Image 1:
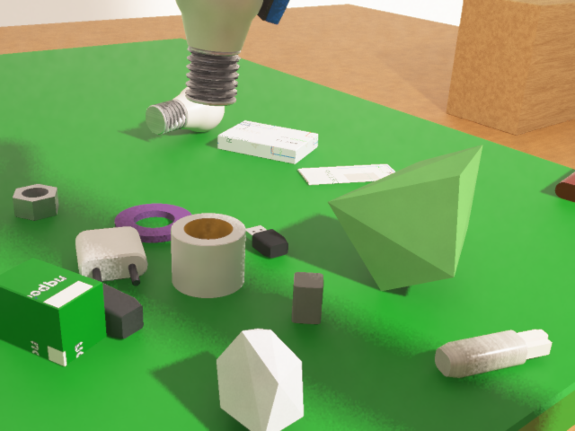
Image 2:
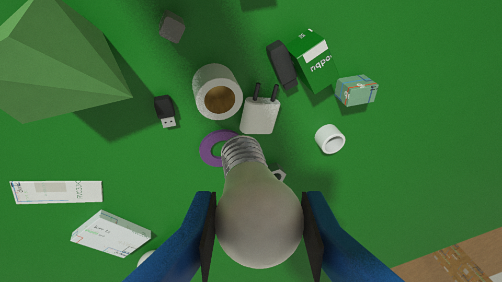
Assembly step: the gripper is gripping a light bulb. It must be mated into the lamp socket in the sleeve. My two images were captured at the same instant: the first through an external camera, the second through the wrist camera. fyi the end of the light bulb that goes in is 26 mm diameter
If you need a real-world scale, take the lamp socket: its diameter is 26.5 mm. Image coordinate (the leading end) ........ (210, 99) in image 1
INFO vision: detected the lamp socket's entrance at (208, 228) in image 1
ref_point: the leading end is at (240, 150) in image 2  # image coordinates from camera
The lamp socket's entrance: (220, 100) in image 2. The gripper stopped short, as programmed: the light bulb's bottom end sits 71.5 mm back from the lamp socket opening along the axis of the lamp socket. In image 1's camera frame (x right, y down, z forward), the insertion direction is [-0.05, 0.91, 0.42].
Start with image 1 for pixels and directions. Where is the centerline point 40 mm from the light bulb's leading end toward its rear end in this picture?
(216, 16)

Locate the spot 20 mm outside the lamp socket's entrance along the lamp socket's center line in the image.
(208, 194)

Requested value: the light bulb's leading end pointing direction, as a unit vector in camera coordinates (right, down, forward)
[-0.11, 0.92, 0.39]

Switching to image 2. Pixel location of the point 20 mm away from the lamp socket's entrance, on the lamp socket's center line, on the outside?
(224, 112)

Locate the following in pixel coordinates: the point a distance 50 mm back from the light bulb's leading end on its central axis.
(257, 213)

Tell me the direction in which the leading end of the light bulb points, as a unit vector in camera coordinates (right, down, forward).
[-0.20, -0.60, 0.78]

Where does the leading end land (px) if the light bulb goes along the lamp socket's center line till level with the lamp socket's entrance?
(220, 97)

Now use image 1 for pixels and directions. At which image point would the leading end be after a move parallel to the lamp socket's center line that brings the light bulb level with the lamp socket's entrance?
(210, 230)

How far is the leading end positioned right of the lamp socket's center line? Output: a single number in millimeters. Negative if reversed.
1.0

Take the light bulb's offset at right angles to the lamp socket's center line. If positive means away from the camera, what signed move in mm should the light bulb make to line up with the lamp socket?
+2.7 mm

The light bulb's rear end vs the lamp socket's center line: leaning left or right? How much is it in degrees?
right, 3.9°

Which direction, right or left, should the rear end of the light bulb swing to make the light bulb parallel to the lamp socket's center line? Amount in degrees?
left, 3.9°
